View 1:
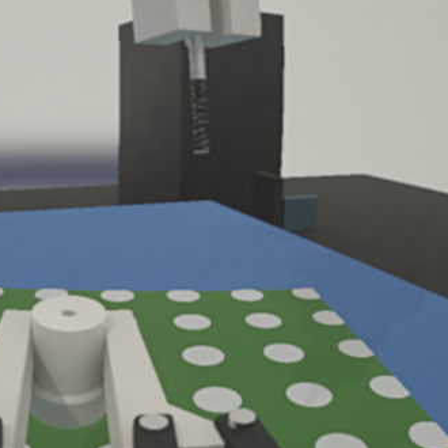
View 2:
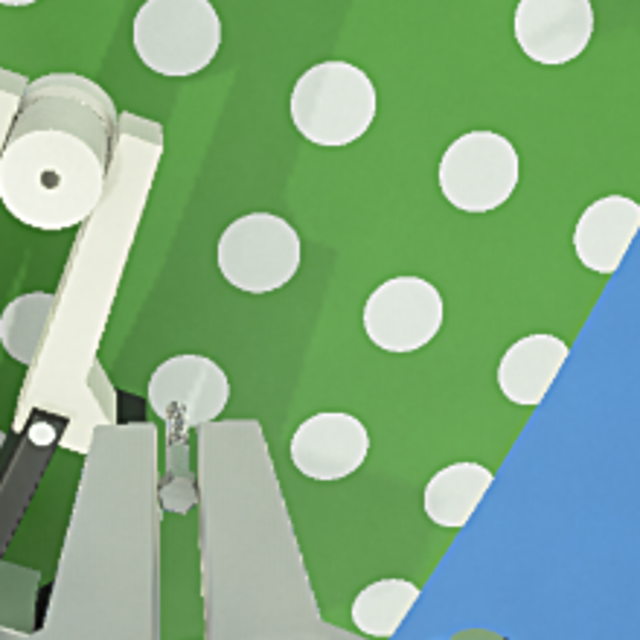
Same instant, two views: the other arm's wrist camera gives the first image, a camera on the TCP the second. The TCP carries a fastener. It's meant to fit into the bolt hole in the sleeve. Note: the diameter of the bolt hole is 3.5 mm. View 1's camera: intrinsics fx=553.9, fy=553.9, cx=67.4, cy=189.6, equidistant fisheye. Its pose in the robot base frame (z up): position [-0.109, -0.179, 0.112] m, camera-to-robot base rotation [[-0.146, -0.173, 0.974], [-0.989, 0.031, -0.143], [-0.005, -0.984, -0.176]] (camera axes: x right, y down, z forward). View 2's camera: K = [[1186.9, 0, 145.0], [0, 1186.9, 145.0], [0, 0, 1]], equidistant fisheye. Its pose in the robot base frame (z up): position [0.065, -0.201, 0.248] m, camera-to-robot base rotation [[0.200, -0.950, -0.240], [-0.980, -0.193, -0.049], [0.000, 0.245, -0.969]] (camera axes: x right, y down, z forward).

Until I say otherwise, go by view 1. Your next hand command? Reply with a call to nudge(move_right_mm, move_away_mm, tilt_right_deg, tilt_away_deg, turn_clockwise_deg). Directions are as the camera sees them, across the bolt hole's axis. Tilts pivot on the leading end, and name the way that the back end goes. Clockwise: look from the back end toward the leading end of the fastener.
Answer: nudge(-26.8, 6.8, 5, -10, 0)
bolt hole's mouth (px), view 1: [69, 312]
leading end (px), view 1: [201, 152]
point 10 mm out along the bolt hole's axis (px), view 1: [69, 274]
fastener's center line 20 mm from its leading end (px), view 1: [196, 51]
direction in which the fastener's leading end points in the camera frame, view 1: [0.05, 0.99, 0.10]
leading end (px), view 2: [176, 410]
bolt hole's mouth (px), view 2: [49, 180]
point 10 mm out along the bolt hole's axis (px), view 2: [43, 203]
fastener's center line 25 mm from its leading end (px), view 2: [178, 488]
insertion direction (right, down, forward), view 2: [0.02, -0.34, 0.94]
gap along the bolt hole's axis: 40.8 mm
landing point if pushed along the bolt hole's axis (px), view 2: [175, 280]
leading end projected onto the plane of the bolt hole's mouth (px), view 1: [184, 333]

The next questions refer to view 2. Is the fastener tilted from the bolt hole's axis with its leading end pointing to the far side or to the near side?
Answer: far side
